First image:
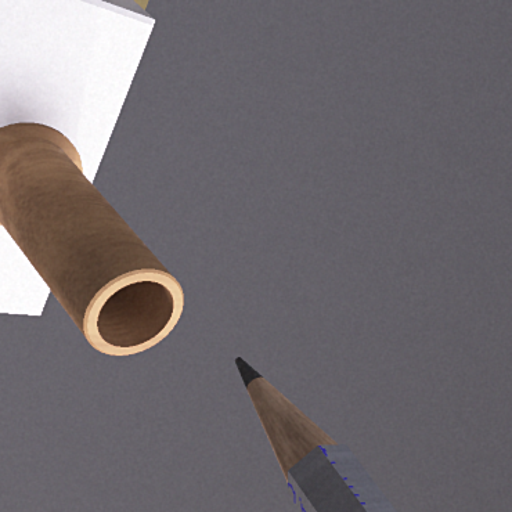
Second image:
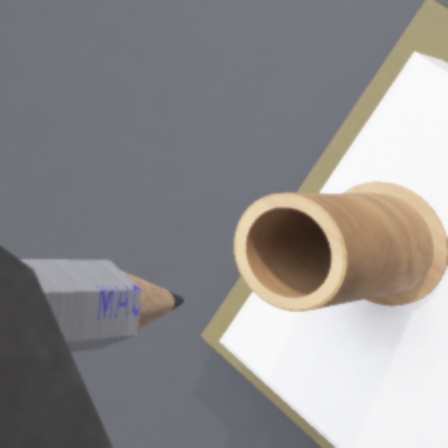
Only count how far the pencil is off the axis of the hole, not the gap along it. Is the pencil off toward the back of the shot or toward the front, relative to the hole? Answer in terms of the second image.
Toward the back
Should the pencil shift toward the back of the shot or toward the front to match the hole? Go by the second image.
Toward the front
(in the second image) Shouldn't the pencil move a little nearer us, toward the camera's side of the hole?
Yes
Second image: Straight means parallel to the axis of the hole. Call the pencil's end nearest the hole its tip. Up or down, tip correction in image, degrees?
Up 2°
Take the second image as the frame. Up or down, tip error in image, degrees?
Down 2°
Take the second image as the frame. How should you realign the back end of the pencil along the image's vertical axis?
Tilt it down
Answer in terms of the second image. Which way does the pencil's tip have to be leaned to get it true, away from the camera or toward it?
Toward
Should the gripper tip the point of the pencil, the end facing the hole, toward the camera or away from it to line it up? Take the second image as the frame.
Toward the camera
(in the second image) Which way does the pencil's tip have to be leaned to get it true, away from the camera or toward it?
Toward
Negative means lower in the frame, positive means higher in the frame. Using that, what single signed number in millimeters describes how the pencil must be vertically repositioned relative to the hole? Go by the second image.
+4 mm
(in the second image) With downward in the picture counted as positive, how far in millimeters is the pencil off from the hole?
+4 mm
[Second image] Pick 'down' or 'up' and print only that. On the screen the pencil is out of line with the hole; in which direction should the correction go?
up
